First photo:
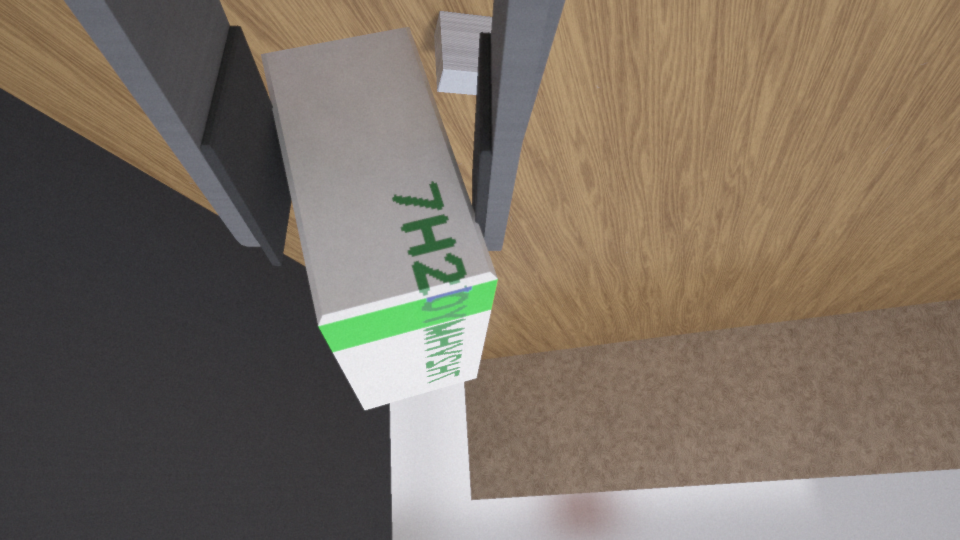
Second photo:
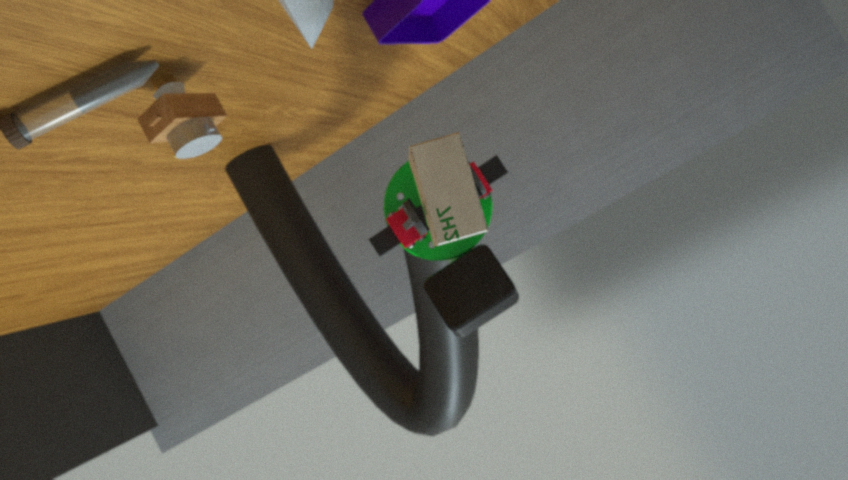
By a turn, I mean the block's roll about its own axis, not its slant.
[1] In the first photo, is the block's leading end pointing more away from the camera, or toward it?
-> away
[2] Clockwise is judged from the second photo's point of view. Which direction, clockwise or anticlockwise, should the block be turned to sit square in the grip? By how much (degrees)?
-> anticlockwise, 17 degrees
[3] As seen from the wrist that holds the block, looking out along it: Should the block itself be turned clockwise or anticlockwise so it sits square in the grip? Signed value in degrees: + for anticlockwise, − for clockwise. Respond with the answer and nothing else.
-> -17
